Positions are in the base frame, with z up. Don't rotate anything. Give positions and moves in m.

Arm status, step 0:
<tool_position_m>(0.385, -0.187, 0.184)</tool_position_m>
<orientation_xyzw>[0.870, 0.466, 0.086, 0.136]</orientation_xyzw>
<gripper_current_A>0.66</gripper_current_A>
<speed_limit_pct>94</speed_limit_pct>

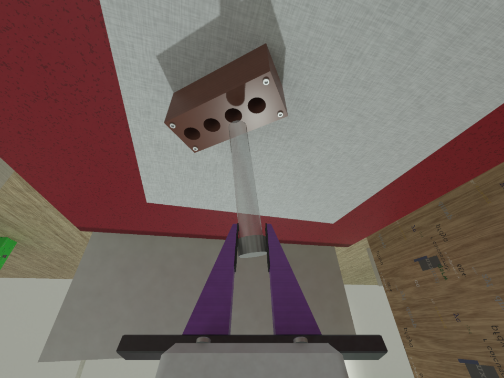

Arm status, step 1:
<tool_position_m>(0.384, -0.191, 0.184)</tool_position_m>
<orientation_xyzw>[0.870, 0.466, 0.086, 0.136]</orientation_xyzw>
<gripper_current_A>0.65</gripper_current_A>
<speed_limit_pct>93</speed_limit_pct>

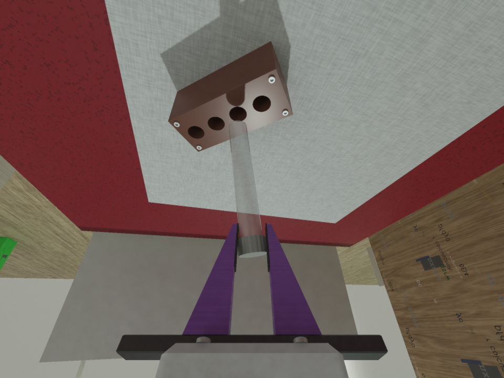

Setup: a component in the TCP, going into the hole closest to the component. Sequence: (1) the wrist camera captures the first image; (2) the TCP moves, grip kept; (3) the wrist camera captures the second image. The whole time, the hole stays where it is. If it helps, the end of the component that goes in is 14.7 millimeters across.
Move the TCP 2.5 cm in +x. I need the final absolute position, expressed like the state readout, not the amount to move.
(0.409, -0.191, 0.184)
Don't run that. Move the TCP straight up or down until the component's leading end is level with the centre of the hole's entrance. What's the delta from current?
(0.000, 0.000, -0.018)
